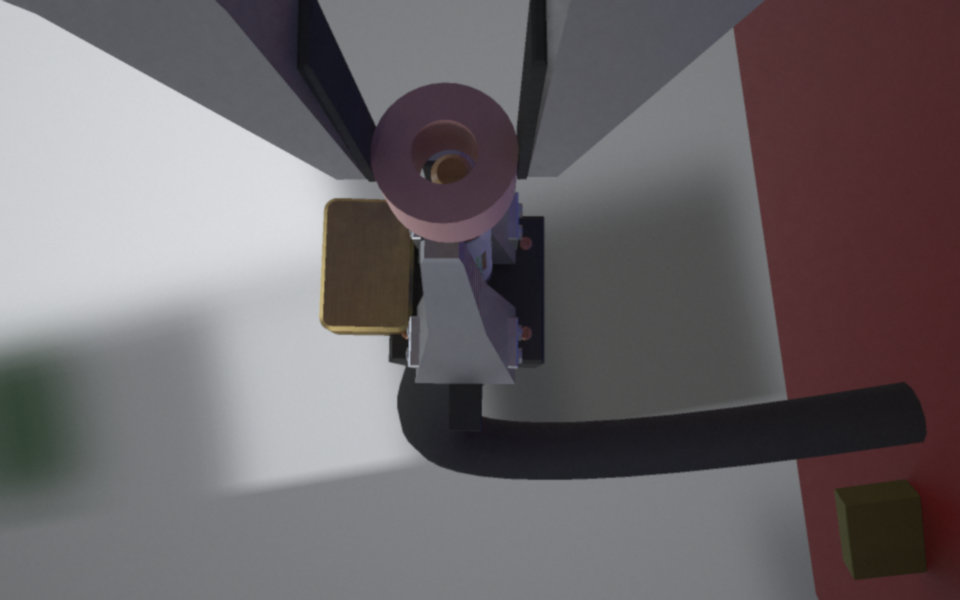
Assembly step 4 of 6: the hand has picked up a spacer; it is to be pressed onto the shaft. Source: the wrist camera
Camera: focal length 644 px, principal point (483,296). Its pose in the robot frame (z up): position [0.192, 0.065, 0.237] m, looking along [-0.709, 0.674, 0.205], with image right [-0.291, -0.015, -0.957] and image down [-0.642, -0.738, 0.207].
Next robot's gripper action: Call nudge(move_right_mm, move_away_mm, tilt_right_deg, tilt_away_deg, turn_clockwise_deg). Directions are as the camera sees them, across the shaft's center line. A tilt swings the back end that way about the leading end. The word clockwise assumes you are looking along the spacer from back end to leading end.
nudge(0.4, 1.9, 0, -2, 0)

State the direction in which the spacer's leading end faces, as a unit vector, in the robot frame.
[-0.81, 0.54, 0.21]

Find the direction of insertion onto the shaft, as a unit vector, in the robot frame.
[-0.80, 0.57, 0.21]

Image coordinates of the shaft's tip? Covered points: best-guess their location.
(451,172)

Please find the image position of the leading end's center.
(450,178)

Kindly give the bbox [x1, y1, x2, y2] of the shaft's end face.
[436, 157, 466, 186]

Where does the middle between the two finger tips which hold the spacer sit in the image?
(447,155)

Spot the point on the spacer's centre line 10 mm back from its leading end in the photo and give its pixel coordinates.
(445,156)

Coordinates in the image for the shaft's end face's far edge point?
(448,157)

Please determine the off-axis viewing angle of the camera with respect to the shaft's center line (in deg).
19°

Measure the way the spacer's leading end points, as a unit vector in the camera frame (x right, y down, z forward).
[0.03, 0.16, 0.99]

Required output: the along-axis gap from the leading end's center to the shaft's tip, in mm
2.2 mm

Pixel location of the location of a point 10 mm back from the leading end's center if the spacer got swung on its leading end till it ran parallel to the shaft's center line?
(445,157)

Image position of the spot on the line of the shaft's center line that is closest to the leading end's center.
(450,167)

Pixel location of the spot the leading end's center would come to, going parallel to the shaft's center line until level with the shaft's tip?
(451,182)
